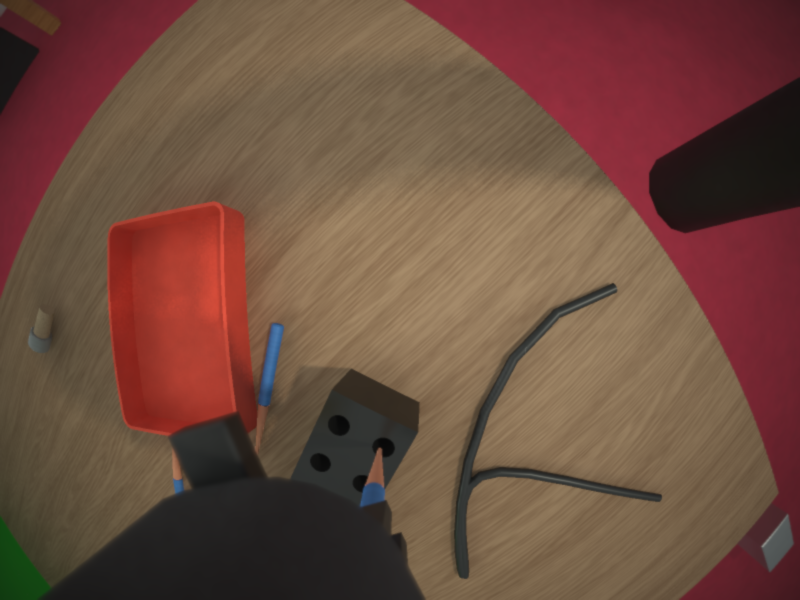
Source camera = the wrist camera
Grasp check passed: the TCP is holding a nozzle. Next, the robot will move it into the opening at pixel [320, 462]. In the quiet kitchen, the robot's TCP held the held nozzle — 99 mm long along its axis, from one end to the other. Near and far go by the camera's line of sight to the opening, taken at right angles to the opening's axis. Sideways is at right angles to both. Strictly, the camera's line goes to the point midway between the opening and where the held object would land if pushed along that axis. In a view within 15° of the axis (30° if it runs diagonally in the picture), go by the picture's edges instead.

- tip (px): [379, 449]
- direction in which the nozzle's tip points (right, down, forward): [0.00, 0.01, 1.00]
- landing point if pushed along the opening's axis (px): [380, 445]
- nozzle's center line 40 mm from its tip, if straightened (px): [367, 490]
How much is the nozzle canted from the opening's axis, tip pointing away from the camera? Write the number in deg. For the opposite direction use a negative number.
4
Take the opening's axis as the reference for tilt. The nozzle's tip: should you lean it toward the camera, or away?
toward
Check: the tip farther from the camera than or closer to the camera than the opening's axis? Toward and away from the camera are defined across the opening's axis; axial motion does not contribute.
closer
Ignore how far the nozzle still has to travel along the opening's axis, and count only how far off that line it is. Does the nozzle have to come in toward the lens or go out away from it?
out
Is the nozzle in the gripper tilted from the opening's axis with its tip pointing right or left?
left
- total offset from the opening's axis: 35 mm
